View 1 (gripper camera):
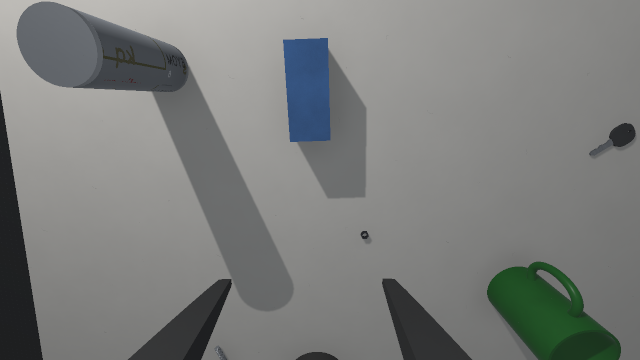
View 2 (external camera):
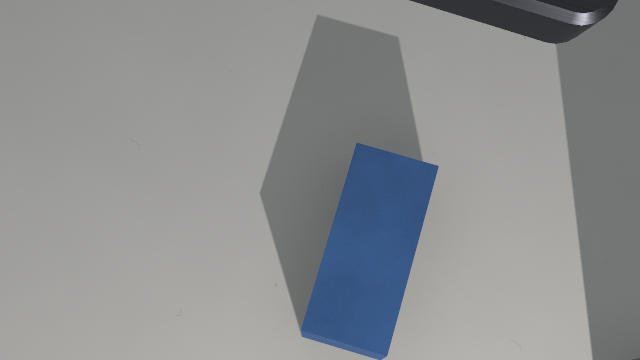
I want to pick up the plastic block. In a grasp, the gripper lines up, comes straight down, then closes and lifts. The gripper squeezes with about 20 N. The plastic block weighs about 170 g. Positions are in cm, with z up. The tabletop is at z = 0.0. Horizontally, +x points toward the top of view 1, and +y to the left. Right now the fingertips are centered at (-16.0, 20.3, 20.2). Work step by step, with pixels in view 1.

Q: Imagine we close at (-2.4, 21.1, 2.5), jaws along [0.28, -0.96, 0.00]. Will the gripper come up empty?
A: Open fingertips: (267, 77) and (345, 52)
Their height above the table: 2.5 cm
Way in: clear.
The fingers overlap it by 1.8 cm from their tips.
Width at the pads: 4.6 cm
Once gripped, the pads press on it about 15° from head-on.
Weight: about 170 g
Center of mass: (308, 93), 2.9 cm horizontally from the middle of where it's gripped
The pads can hold that.
Answer: No
